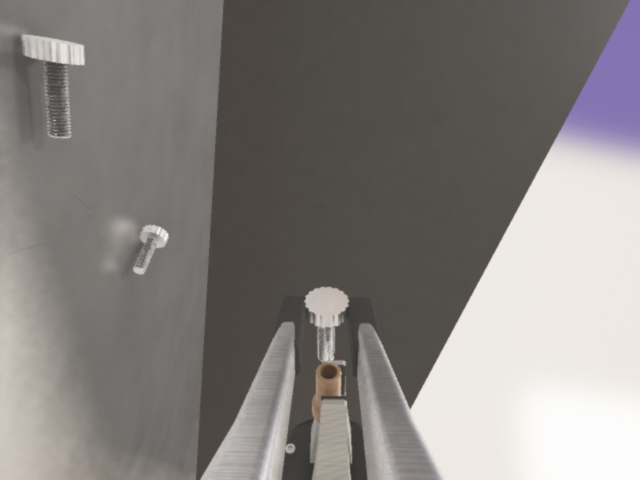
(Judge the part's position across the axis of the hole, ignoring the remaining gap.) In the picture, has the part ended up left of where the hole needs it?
Yes
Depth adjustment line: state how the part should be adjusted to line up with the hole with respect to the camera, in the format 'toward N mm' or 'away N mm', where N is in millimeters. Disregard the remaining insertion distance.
toward 4.3 mm
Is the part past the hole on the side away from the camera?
Yes
